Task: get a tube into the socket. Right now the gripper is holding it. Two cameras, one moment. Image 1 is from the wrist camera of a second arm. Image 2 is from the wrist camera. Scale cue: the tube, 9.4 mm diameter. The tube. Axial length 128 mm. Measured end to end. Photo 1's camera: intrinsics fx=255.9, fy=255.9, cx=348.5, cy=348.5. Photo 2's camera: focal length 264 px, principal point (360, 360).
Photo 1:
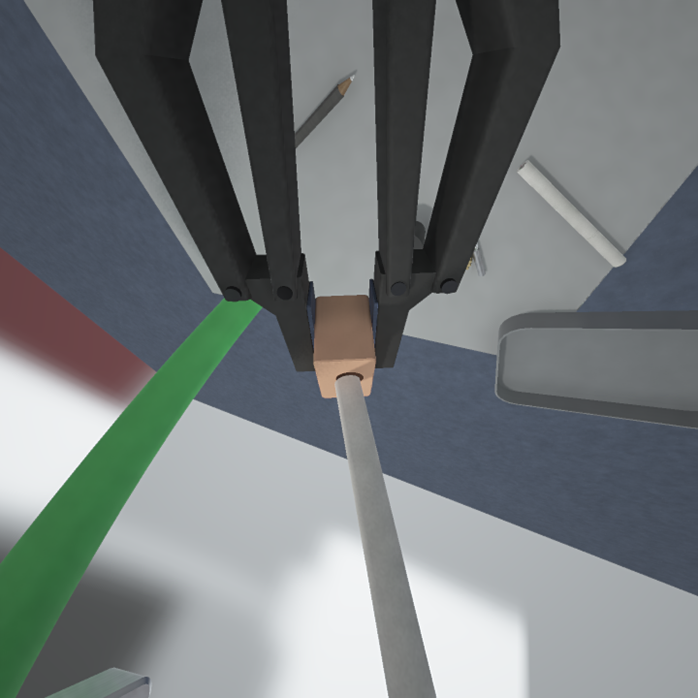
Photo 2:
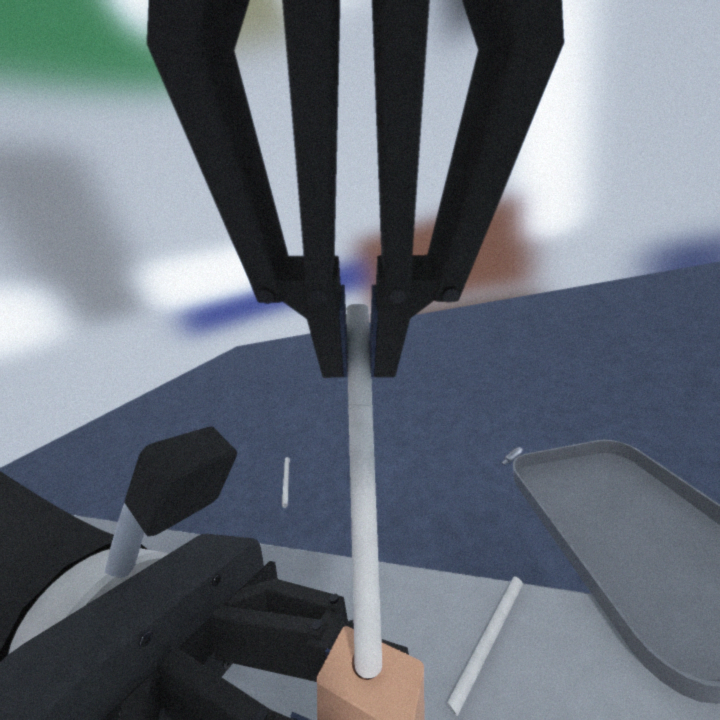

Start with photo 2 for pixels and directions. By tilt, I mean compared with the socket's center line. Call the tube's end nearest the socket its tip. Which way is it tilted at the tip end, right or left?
right
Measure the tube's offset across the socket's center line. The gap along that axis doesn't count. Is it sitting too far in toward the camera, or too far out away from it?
Too far in toward the camera
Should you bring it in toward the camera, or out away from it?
Out away from it
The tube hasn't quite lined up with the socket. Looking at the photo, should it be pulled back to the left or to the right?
It should be pulled back to the left.
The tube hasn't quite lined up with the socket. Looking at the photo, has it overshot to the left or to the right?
It has overshot to the right.
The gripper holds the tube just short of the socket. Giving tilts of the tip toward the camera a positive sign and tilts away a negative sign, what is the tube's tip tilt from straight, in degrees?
+9°
